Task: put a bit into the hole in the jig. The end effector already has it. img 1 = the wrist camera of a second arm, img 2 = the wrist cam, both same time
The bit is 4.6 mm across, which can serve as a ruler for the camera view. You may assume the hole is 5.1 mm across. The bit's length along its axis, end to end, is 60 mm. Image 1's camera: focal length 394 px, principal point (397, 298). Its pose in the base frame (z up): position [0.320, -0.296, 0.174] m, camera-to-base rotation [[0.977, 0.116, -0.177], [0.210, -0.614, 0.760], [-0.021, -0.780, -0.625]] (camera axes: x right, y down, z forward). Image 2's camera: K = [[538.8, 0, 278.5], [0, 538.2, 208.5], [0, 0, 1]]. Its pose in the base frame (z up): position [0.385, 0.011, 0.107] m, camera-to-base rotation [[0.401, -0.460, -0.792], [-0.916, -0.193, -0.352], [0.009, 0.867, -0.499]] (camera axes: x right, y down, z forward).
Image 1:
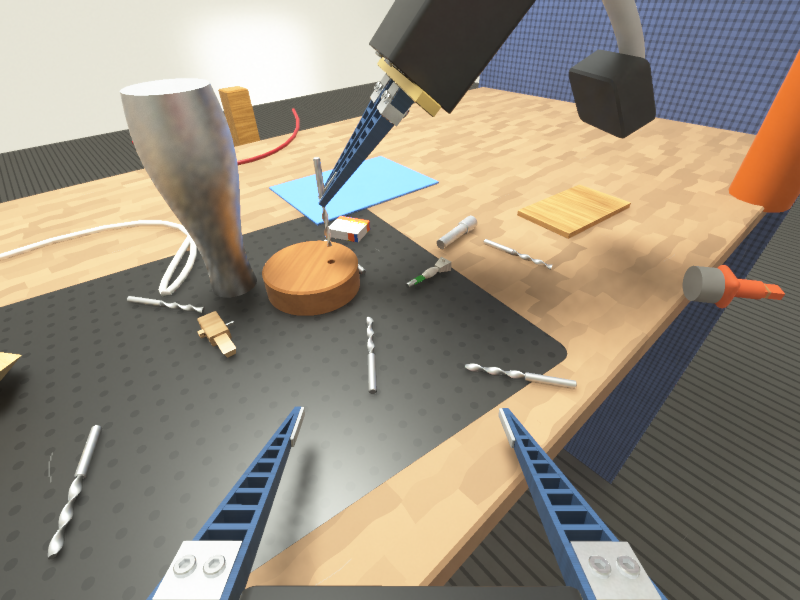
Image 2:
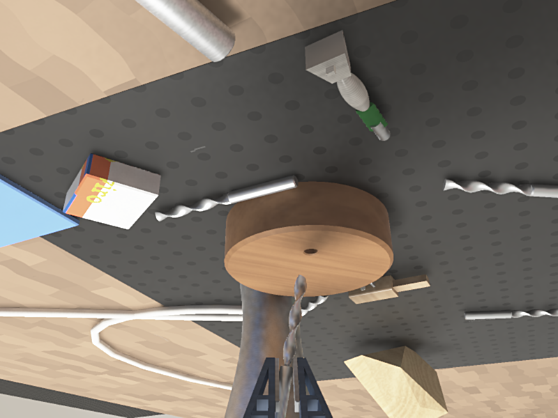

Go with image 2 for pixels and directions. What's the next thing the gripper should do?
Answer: Swing the bit's rear end 11 degrees right, pivoting on its leading end. Shift the bit 3.6 mm right and 0.7 mm away from the camera. Then slide it straight in.
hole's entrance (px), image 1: (331, 261)
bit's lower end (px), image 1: (329, 246)
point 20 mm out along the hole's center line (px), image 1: (327, 236)
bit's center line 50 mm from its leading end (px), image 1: (318, 173)
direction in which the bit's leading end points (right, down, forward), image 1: [0.06, 0.88, 0.47]
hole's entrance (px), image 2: (310, 252)
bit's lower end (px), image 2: (302, 277)
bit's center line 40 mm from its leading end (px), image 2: (283, 388)
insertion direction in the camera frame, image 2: [-0.01, -0.87, 0.50]
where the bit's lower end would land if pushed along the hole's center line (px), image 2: (301, 251)
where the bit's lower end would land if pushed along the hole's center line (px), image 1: (331, 258)

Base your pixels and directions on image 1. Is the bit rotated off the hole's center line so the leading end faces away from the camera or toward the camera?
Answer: toward

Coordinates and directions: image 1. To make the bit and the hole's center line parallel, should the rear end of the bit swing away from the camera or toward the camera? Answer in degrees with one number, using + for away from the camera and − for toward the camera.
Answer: -11
